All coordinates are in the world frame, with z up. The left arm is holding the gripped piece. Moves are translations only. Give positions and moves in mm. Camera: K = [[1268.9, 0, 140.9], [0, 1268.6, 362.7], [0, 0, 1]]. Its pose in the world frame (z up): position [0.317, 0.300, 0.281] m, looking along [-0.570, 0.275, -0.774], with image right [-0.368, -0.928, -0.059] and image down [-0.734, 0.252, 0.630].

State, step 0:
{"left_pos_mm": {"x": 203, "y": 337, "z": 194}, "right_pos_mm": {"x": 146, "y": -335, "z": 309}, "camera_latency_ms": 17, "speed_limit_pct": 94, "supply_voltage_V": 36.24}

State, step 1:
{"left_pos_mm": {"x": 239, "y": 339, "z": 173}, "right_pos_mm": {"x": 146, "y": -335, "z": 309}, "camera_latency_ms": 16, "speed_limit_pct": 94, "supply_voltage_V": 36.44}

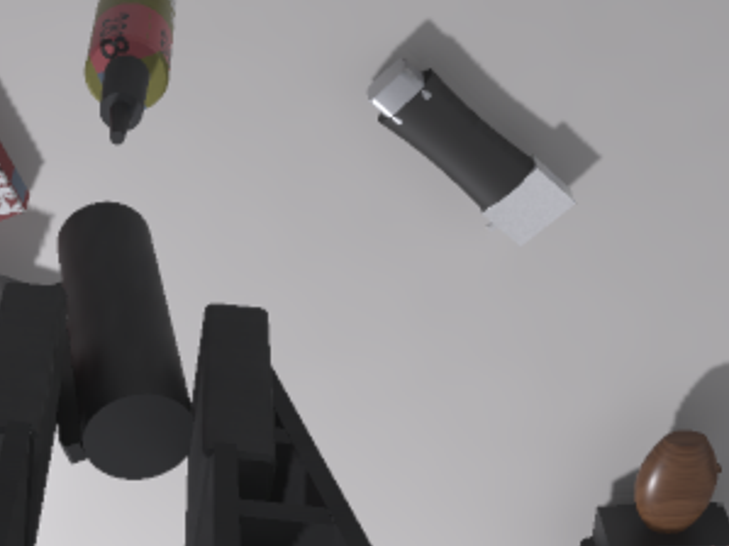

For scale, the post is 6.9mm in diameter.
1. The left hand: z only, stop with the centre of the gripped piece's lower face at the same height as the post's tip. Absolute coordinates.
{"x": 239, "y": 339, "z": 151}
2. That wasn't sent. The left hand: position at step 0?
{"x": 203, "y": 337, "z": 194}
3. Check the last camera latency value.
16 ms
